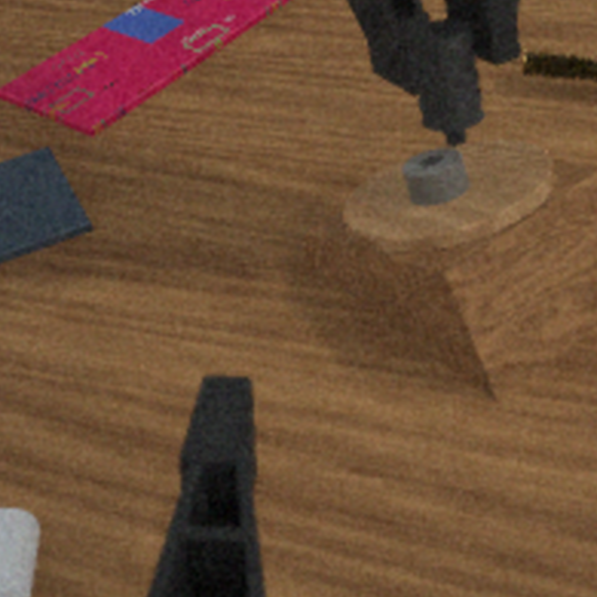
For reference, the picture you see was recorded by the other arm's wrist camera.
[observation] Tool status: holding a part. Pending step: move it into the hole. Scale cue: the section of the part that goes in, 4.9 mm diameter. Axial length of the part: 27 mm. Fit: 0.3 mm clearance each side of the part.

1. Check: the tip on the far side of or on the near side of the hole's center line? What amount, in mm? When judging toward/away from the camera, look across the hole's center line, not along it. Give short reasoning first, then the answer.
Tip at (456, 141), hole at (431, 160)
Gap along the axis ≈ 0.5 mm
Pushed straight in, it lands at (457, 143)
Its miss has a component of 9.8 px to the far side
Scale that way ≈ 1.57 px/mm
Offset = 9.8 / 1.57 = 6.2 mm
Answer: far side, 6.2 mm
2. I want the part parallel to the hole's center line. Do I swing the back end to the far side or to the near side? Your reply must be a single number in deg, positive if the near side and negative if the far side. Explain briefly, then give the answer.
If it were straight, the part would be seen about 69° from end-on
It's seen about 65° from end-on
Its back end leans 69 - 65 = 4° to the near side, so its tip points to the far side
Answer: -4
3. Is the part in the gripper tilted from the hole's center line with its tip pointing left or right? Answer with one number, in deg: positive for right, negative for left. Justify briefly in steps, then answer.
Tip at (456, 141)
20 mm back along its center line: (443, 61)
If it were straight, that would be at (434, 60)
The difference has a component of 8.7 px right
At about 4.51 px/mm, that's 8.7 / 4.51 = 1.9 mm
Its back end leans asin(1.9 / 20) = 5° that way, so its tip points left
Answer: -5
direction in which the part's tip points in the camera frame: [0.18, 0.86, 0.48]
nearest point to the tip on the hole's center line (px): (430, 159)
